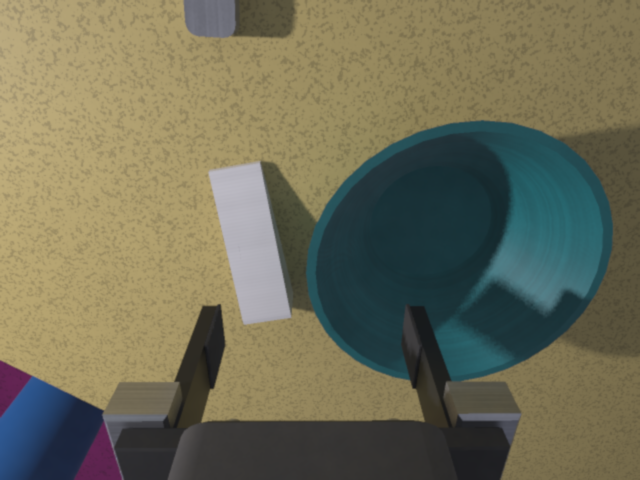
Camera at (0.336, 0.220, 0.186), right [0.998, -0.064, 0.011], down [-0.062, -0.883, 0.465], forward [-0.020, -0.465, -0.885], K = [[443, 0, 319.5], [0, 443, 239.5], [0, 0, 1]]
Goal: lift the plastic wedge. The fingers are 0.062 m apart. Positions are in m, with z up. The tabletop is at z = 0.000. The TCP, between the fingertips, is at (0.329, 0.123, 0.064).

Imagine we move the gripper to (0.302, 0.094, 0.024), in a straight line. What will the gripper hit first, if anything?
The bowl

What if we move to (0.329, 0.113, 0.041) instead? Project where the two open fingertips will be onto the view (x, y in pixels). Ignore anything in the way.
(238, 310) and (392, 310)

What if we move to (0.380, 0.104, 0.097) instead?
(382, 438) and (591, 438)

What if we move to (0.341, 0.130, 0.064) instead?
(253, 307) and (437, 307)

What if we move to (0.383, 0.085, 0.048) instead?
(374, 367) and (522, 366)

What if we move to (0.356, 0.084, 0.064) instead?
(308, 402) and (468, 401)

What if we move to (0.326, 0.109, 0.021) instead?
(239, 289) and (378, 290)

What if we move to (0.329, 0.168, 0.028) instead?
(221, 165) and (388, 166)

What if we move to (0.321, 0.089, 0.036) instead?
(230, 349) and (372, 349)
